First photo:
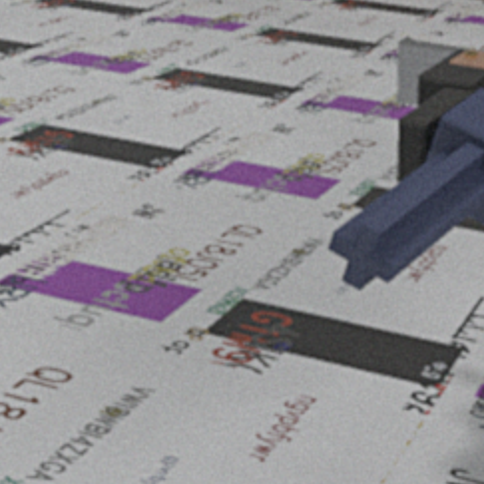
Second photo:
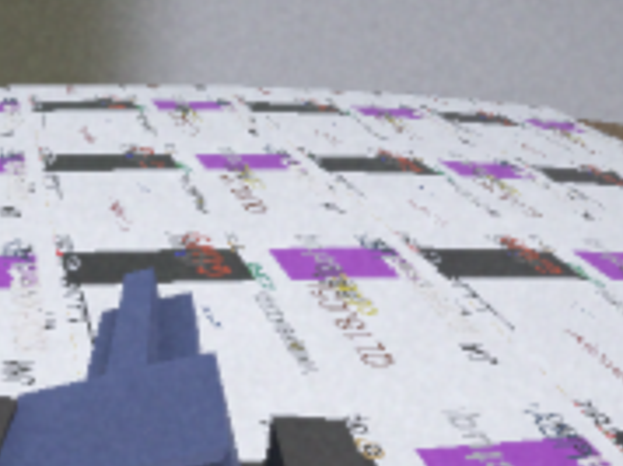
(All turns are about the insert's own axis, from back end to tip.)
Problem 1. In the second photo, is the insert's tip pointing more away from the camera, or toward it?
away

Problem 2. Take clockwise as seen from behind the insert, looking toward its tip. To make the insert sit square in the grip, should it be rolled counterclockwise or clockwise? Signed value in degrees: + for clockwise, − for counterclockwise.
17

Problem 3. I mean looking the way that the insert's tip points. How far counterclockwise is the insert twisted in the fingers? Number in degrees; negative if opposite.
17

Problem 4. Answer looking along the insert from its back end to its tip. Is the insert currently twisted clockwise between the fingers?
no

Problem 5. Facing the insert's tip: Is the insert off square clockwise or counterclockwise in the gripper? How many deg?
clockwise, 17°
